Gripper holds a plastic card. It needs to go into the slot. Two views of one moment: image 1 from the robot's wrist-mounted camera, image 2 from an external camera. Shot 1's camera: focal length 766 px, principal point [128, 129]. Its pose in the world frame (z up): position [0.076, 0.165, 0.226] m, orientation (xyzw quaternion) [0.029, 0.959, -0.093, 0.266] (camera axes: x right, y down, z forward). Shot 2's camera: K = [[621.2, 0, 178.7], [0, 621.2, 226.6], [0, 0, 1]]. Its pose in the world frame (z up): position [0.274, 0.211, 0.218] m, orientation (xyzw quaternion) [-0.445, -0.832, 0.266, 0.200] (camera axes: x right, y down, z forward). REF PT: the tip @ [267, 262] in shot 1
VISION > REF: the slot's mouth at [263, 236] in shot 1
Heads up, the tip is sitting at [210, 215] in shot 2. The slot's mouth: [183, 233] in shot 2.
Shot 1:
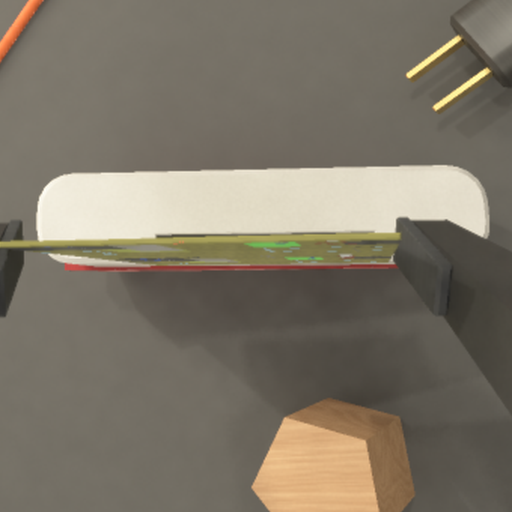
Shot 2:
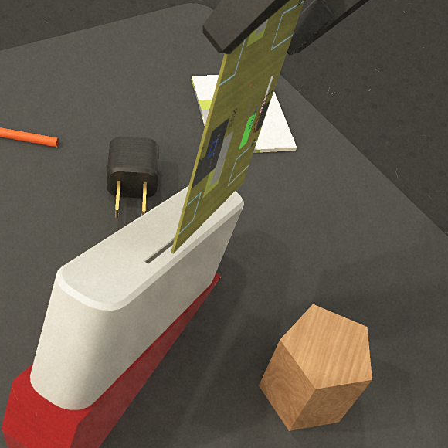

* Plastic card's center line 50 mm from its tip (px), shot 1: [231, 252]
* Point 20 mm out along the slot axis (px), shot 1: [267, 231]
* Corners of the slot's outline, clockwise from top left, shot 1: [159, 234], [371, 232], [371, 237], [159, 240]
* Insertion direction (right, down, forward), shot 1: [0.13, 0.19, 0.97]
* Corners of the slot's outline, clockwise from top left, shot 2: [146, 260], [210, 210], [213, 212], [149, 262]
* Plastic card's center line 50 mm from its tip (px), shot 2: [249, 86]
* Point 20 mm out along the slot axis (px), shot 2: [200, 186]
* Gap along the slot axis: 11.8 mm
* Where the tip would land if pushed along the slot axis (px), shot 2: [199, 242]
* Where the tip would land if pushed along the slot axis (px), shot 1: [265, 263]
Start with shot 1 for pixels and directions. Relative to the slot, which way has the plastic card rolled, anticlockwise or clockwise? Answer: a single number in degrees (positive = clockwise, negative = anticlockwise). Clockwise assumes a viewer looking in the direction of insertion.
0.0
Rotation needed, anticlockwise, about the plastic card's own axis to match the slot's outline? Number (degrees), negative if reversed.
0.0
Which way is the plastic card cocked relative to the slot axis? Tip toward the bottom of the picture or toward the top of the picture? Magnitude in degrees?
Down, 0.6 degrees
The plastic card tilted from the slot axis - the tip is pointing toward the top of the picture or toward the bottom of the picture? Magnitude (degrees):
Down, 0.6 degrees
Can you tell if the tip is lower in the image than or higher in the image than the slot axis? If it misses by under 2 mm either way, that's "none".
Lower
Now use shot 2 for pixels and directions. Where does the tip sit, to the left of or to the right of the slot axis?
Right
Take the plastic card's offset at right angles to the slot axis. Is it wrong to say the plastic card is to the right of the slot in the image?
No
